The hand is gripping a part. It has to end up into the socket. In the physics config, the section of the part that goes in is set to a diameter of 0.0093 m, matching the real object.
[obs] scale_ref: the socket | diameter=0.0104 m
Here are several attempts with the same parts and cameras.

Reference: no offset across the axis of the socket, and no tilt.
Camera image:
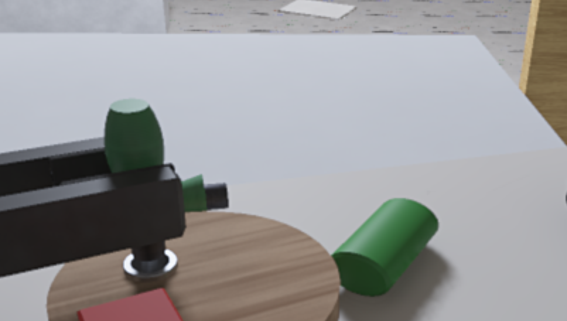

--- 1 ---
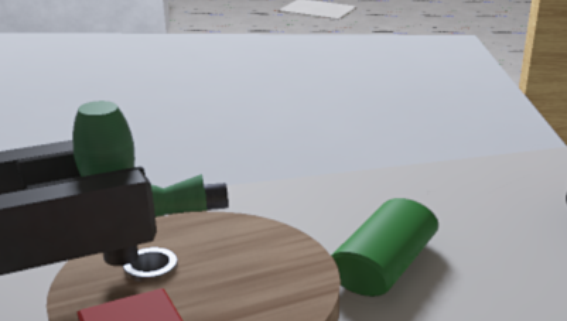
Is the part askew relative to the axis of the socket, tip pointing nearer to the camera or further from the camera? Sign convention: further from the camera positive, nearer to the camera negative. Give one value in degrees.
0
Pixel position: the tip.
[121, 257]
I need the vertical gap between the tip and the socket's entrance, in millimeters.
3 mm

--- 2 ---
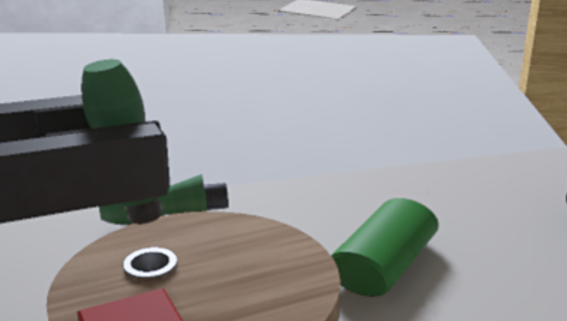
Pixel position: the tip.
[146, 216]
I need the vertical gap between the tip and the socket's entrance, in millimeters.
11 mm

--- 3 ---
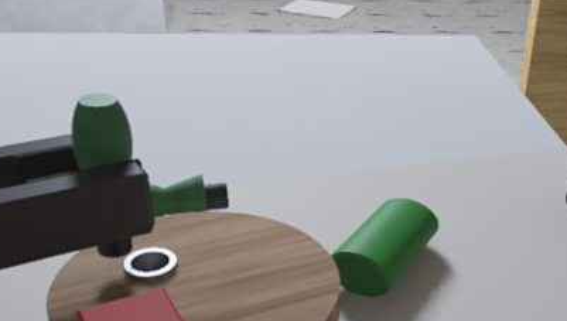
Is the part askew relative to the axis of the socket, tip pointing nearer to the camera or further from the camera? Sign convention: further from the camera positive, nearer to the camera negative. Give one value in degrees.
0
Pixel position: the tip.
[115, 249]
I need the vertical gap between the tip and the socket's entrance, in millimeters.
4 mm

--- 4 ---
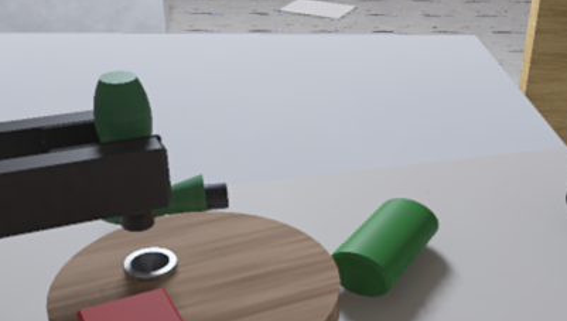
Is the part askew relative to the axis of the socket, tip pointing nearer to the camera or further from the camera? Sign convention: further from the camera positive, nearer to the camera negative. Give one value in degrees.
0
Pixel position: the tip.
[138, 224]
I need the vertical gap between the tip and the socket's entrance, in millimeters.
7 mm

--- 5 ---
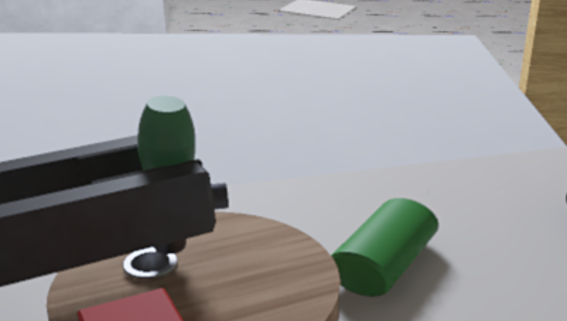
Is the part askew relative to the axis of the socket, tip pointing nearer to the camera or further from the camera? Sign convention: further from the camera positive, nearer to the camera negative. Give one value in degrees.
4
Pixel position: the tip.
[169, 245]
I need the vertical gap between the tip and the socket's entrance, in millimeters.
4 mm

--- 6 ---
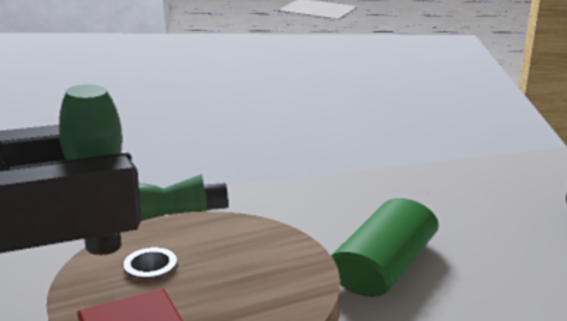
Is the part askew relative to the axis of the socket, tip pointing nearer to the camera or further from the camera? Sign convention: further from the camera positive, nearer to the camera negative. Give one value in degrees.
-1
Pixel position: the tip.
[103, 246]
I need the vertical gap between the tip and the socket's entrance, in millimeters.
8 mm

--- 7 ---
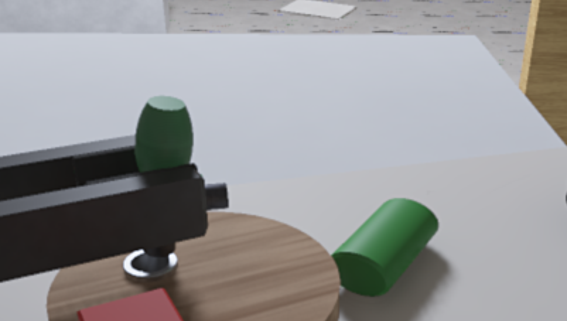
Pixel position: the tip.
[158, 248]
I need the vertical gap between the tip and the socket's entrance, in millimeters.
3 mm
